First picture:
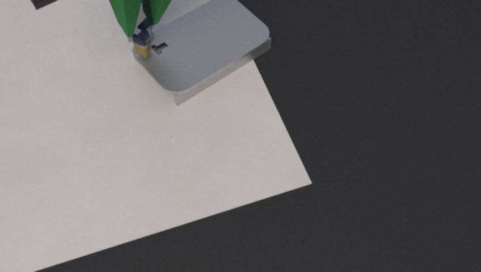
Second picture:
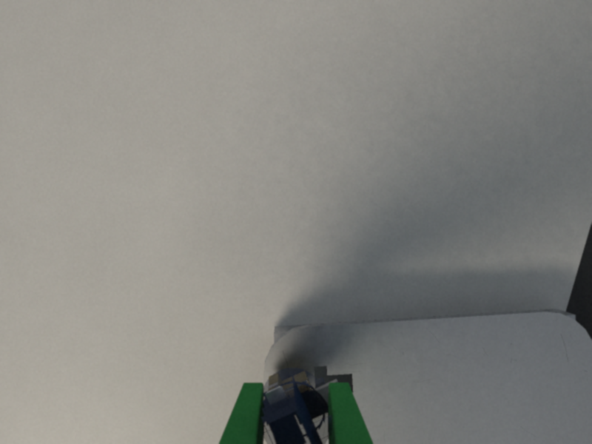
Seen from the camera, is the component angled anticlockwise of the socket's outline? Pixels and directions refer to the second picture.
Yes
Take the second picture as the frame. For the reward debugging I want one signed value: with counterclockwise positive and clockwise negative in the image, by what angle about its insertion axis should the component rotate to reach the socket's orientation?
-20.3°
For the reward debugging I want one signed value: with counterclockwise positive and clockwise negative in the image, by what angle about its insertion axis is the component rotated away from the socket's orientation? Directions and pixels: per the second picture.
20.3°
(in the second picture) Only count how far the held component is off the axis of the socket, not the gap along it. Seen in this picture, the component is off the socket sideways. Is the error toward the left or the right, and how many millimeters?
Toward the left, 11.4 mm
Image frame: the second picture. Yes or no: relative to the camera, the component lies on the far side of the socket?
No
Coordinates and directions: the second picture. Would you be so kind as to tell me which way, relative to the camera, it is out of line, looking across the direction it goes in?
Toward the camera
